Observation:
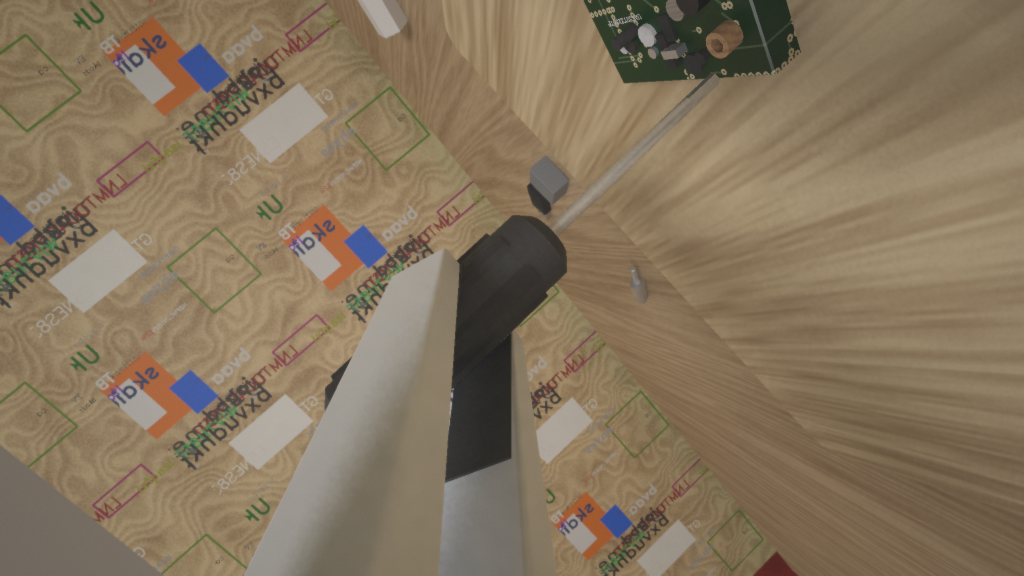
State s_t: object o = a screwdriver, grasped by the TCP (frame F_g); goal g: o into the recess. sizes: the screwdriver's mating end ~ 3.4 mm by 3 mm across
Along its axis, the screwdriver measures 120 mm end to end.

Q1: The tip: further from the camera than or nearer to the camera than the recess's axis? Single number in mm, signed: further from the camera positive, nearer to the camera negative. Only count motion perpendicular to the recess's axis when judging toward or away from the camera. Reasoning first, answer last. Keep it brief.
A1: Tip at (714, 78), recess at (716, 45)
Gap along the axis ≈ 4.4 mm
Pushed straight in, it lands at (727, 67)
Its miss has a component of 5.6 px further from the camera
Scale that way ≈ 2.85 px/mm
Offset = 5.6 / 2.85 = 2.0 mm
=> 2.0
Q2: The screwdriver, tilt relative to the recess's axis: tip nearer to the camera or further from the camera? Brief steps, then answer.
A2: If it were straight, the screwdriver would be seen about 54° from end-on
It's seen about 52° from end-on
Its rear end leans 54 - 52 = 2° nearer to the camera, so its tip points further from the camera
=> further
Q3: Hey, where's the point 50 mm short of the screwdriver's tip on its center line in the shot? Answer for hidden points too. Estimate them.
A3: (575, 210)
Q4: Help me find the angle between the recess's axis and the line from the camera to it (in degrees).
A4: 53°
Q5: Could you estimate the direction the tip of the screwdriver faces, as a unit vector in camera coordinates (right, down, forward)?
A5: [0.72, -0.68, 0.15]
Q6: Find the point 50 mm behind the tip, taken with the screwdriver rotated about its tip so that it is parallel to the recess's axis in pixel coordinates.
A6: (568, 207)
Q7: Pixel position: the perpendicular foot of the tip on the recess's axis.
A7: (704, 56)
